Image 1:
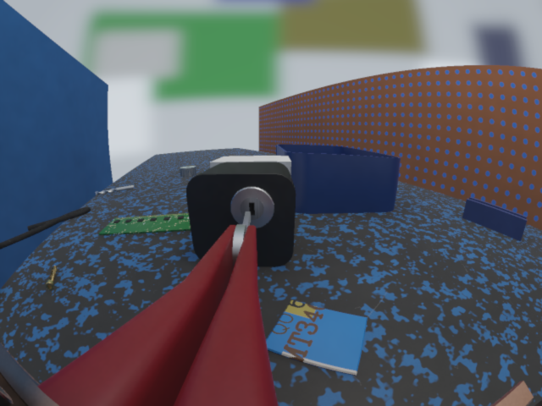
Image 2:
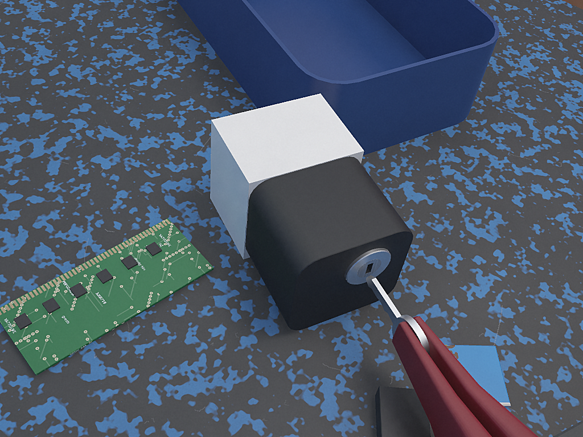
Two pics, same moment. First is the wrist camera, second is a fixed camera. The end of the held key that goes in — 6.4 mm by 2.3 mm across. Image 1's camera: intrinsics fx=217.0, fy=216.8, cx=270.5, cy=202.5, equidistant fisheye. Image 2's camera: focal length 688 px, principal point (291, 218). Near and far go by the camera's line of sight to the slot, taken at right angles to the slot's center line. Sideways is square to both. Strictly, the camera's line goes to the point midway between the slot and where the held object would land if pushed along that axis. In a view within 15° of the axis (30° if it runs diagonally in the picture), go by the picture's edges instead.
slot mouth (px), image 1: (251, 208)
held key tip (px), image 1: (248, 214)
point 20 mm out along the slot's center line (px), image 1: (246, 224)
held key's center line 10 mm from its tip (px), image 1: (246, 223)
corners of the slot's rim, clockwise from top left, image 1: (249, 202), (254, 202), (254, 215), (249, 215)
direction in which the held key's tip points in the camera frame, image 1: [-0.02, -0.38, 0.93]
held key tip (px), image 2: (368, 277)
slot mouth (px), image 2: (369, 268)
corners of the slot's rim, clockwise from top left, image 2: (367, 264), (373, 262), (370, 271), (365, 273)
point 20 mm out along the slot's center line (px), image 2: (392, 303)
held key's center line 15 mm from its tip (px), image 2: (386, 304)
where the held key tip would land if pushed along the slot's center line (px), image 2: (365, 272)
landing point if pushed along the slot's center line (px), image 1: (249, 212)
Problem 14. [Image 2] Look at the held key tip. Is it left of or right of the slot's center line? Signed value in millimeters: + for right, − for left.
-2.5
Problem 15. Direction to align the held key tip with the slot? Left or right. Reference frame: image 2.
right
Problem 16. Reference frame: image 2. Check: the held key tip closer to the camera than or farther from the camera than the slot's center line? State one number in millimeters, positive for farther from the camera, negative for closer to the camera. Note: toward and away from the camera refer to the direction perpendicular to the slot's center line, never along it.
1.3
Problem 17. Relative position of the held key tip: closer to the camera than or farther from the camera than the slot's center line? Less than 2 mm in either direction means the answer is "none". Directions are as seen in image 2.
none
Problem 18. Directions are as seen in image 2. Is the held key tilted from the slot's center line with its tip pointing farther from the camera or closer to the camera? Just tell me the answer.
closer
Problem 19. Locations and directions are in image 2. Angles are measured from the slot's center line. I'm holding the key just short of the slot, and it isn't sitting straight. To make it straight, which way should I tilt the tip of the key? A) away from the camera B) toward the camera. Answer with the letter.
A
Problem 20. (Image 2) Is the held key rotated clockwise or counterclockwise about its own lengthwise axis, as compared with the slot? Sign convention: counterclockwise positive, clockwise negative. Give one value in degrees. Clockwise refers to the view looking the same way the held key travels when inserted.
0
